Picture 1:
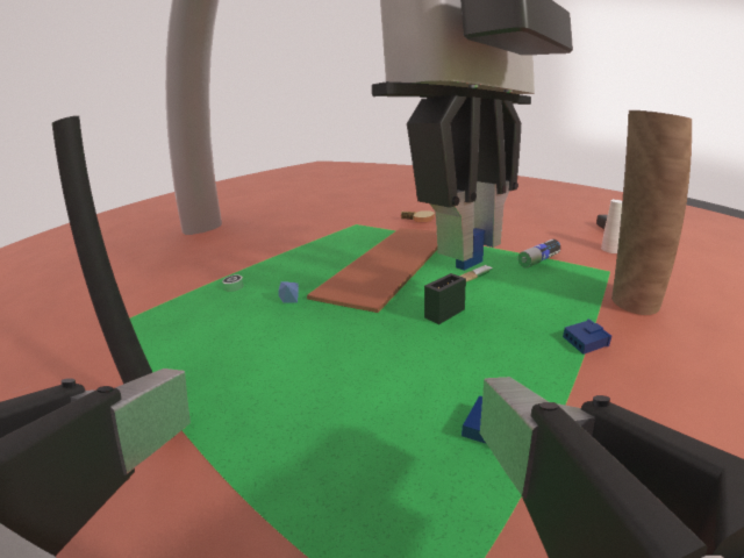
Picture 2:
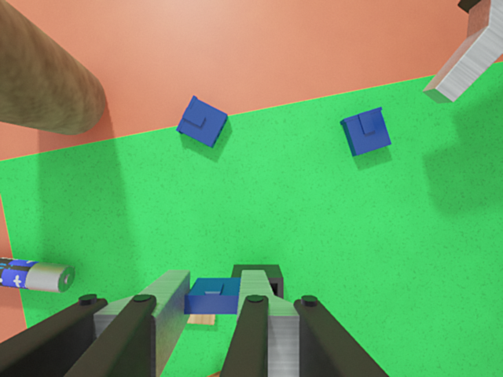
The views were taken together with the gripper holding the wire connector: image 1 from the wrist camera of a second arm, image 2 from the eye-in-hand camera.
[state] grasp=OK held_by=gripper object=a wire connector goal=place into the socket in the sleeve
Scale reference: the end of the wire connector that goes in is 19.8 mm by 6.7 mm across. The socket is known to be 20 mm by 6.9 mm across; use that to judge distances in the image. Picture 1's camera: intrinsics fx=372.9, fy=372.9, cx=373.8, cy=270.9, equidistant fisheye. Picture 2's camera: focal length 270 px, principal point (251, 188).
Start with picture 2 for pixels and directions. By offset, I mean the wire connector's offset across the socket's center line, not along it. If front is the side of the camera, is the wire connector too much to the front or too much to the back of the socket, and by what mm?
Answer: Too much to the front, 3.1 mm.
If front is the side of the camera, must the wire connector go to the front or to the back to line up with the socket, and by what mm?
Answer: To the back, 3.1 mm.
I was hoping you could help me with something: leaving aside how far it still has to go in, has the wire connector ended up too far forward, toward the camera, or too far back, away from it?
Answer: forward
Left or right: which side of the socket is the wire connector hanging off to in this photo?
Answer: left
